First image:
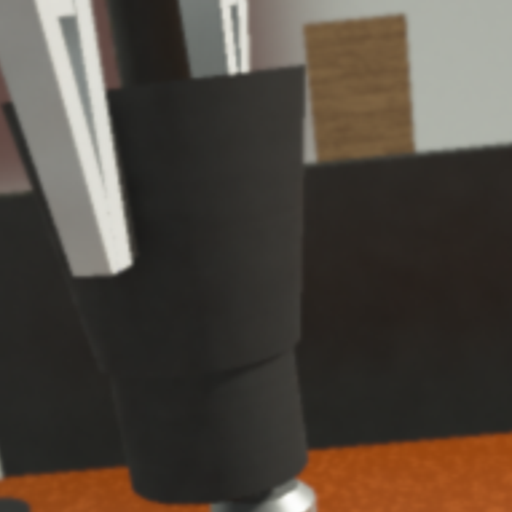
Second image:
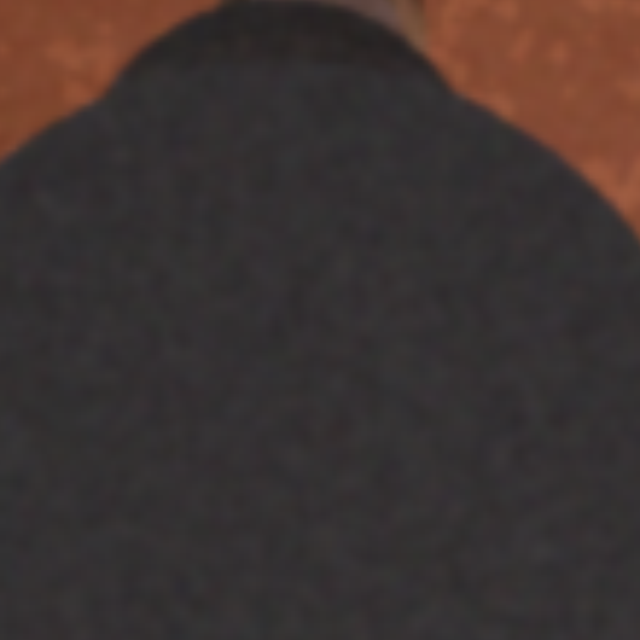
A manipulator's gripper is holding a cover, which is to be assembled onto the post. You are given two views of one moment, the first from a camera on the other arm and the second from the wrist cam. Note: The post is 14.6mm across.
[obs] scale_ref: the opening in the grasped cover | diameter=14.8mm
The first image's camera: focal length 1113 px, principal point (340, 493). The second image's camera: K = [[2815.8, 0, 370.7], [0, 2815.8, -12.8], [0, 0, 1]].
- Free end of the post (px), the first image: (260, 487)
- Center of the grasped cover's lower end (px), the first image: (220, 472)
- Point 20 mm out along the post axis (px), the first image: (241, 348)
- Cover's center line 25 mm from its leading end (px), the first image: (190, 291)
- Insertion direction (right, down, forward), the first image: [0.10, 0.91, 0.40]
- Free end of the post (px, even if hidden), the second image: (301, 264)
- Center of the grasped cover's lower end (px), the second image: (280, 197)
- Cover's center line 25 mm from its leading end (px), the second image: (281, 317)
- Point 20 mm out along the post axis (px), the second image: (292, 374)
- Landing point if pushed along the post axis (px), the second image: (281, 184)
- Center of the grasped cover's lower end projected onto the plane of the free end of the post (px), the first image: (223, 491)

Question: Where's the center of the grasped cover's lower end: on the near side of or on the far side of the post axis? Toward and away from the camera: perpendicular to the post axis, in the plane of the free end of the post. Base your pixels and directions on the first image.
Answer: Far side

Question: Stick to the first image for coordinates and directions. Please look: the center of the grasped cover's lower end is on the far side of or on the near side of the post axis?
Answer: Far side

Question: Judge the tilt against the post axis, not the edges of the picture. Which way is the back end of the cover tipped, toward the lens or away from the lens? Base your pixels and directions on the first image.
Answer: Away from the lens

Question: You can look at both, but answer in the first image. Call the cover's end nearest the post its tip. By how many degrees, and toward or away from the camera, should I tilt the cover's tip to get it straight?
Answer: 2 degrees, away from the camera.

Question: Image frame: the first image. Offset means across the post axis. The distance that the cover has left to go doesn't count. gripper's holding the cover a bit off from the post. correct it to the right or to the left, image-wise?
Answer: to the right

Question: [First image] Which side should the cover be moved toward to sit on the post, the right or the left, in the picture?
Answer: right

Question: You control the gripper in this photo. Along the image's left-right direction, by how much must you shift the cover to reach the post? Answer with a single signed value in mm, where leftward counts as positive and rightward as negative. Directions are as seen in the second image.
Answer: -1.7 mm

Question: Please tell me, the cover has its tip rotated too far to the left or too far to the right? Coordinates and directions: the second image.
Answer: Too far to the left.
